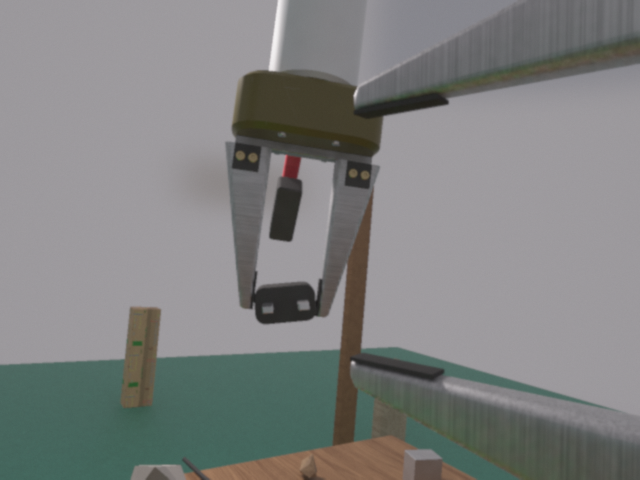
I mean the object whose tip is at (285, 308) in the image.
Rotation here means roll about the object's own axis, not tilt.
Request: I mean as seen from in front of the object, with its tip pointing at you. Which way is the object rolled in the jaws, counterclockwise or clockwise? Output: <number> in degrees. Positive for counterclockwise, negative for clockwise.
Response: 12
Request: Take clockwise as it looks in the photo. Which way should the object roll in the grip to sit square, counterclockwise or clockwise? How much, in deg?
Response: Clockwise, 12 deg
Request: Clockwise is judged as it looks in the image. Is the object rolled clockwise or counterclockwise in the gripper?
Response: Counterclockwise
